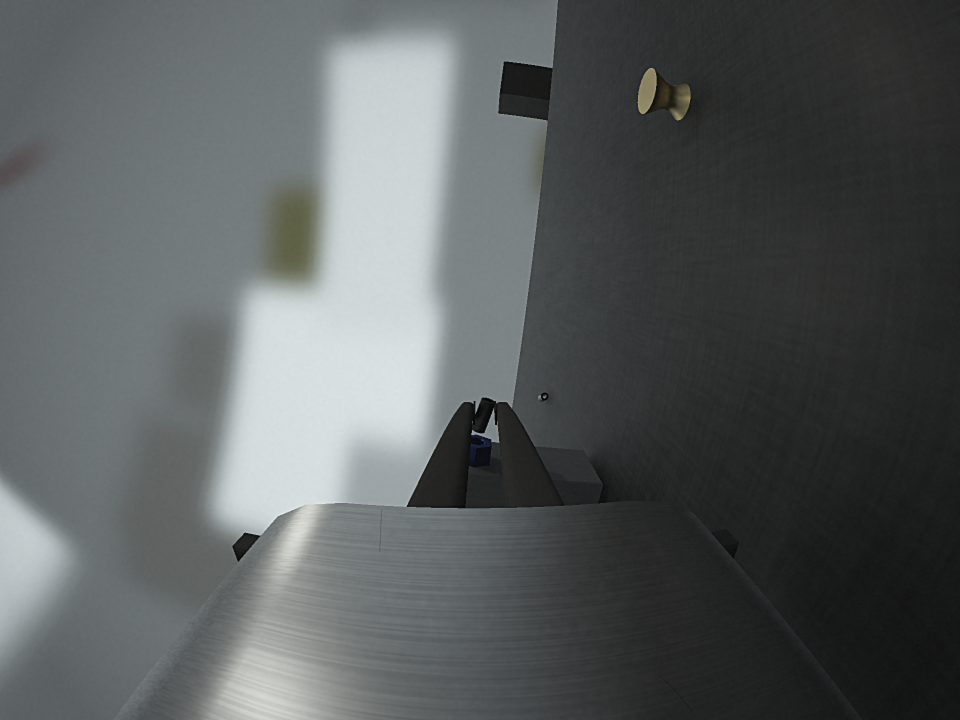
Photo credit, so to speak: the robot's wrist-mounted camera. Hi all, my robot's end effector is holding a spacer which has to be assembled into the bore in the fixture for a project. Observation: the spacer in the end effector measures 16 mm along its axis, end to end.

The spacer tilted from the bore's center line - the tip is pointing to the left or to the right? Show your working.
Tip at (477, 429)
10 mm back along its center line: (484, 411)
If it were straight, that would be at (480, 409)
The difference has a component of 4.6 px to the right
At about 2.16 px/mm, that's 4.6 / 2.16 = 2.1 mm
Its tail end leans asin(2.1 / 10) = 12° that way, so its tip points to the left
So: Left
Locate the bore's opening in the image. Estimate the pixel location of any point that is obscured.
(476, 441)
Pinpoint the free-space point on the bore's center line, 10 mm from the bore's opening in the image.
(478, 421)
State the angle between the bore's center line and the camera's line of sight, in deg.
67°
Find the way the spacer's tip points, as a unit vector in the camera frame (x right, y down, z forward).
[-0.32, 0.92, 0.22]
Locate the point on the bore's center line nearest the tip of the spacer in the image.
(477, 430)
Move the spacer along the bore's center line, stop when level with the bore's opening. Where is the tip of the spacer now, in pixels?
(476, 440)
